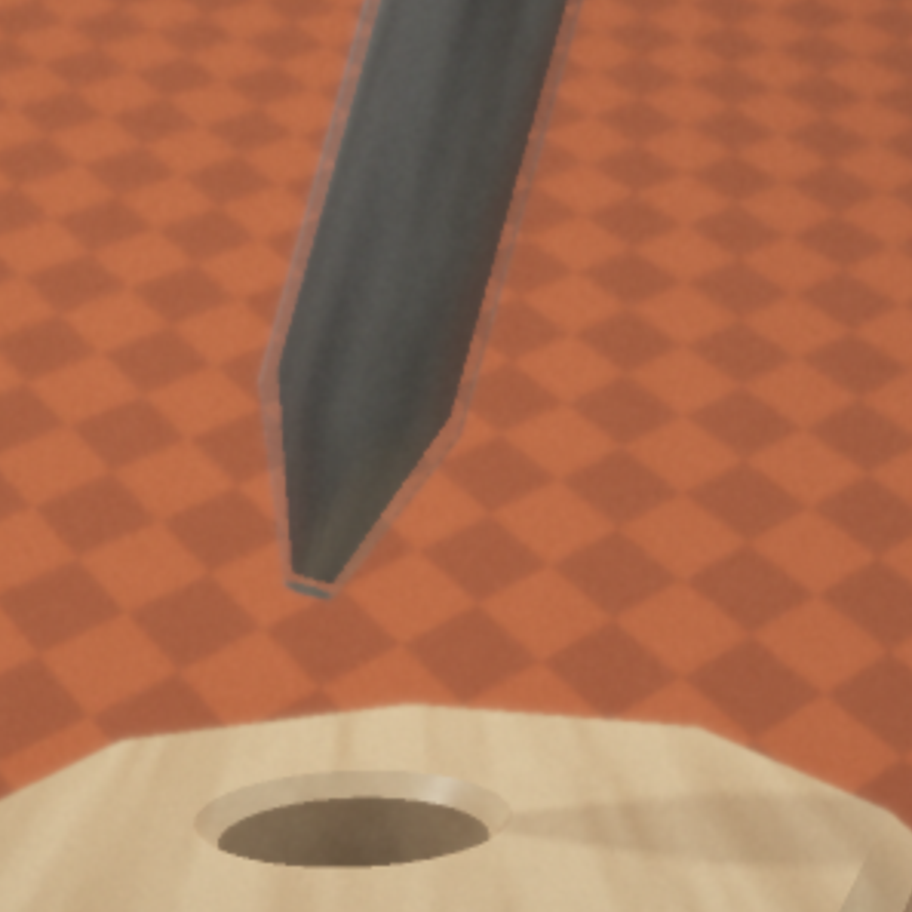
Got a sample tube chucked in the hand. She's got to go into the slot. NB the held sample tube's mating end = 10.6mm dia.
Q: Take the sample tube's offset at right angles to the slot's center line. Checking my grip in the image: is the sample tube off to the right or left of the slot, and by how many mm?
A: Left, 2 mm

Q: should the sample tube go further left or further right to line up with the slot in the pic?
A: further right

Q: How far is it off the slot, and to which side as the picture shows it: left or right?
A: 2 mm to the left

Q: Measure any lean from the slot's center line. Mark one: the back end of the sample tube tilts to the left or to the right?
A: right

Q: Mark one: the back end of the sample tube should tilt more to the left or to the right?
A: left

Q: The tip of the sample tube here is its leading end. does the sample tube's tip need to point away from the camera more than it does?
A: no

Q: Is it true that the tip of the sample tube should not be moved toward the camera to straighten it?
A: No
